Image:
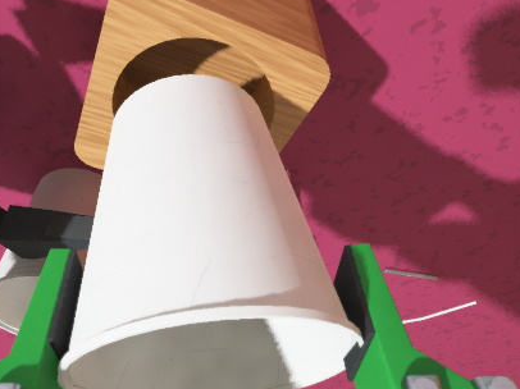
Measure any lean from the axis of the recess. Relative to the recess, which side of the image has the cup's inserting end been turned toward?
Left
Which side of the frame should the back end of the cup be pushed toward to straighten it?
Left
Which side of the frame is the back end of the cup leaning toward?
Right
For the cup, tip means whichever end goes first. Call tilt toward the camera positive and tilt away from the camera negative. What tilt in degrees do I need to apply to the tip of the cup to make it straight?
-5.0°
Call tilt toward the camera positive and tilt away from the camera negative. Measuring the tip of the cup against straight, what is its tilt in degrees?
+5.0°
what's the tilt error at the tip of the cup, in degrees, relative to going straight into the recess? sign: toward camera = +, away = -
+5.0°
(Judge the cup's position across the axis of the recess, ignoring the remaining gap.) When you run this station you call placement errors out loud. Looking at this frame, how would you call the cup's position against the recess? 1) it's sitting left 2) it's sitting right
1
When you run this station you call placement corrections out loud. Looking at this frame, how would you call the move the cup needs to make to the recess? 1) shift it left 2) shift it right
2
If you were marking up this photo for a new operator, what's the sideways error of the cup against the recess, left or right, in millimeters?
Left, 1.5 mm
